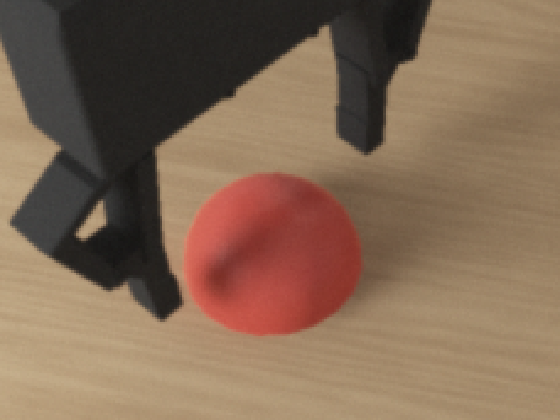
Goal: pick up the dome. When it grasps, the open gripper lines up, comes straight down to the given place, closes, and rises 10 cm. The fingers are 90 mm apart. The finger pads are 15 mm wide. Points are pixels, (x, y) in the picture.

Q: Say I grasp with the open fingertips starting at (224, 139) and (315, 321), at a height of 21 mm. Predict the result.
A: It slips out of the fingers as they lift.
